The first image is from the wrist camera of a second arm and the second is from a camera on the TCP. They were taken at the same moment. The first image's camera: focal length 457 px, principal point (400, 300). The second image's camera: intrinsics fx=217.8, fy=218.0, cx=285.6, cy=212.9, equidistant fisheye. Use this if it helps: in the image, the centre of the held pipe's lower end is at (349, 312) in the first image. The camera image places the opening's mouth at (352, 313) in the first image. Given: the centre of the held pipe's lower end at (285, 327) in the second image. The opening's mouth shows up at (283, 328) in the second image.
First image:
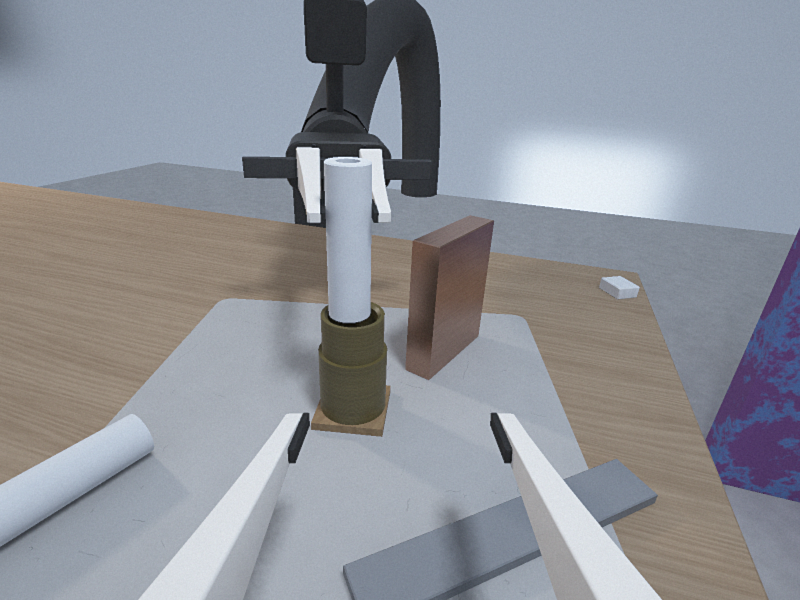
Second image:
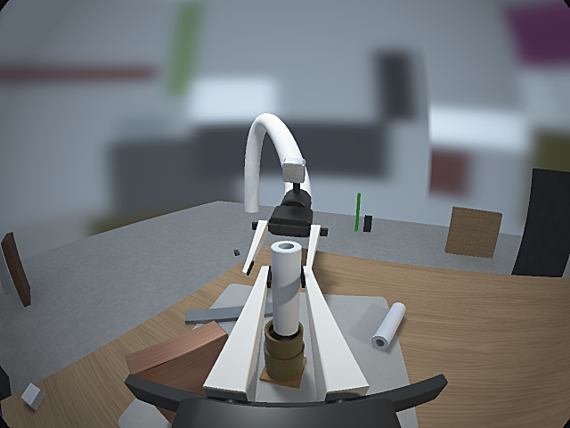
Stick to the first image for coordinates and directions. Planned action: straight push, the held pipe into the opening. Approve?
Yes. It's lined up and straight, so slide it straight in.
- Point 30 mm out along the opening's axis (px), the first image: (352, 260)
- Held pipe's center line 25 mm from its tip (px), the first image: (349, 268)
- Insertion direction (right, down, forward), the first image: [-0.04, 0.90, 0.44]
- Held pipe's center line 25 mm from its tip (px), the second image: (285, 305)
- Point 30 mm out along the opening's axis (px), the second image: (283, 302)
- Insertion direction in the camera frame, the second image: [0.00, 0.97, 0.24]
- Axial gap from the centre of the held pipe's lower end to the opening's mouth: 1.1 mm
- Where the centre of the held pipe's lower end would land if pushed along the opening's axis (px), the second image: (285, 328)
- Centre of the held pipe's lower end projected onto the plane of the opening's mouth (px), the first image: (349, 314)
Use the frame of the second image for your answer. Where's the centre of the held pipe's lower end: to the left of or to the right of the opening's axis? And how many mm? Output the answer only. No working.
1.7 mm right
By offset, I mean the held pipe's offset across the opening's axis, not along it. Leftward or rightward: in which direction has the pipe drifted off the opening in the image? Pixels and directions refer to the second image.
Rightward
